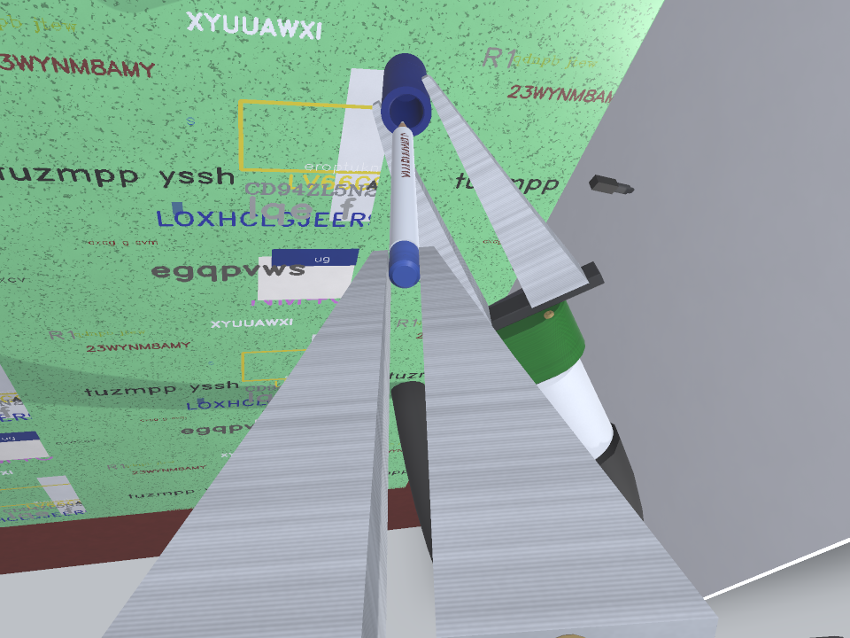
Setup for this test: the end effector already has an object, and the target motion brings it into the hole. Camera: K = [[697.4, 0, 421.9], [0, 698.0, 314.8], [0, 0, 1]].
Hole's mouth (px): (406, 112)
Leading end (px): (402, 122)
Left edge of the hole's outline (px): (389, 112)
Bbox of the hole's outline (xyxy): [389, 95, 423, 129]
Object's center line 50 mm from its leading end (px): (403, 163)
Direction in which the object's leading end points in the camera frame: [-0.03, -0.53, 0.85]
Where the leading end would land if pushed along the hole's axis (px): (402, 115)

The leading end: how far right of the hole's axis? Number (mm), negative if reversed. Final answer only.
-2

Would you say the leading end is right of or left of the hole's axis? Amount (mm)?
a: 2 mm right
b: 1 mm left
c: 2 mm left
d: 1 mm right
c

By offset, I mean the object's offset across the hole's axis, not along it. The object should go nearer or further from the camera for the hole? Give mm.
Nearer, 1 mm.

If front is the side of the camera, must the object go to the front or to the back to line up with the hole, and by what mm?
To the front, 1 mm.
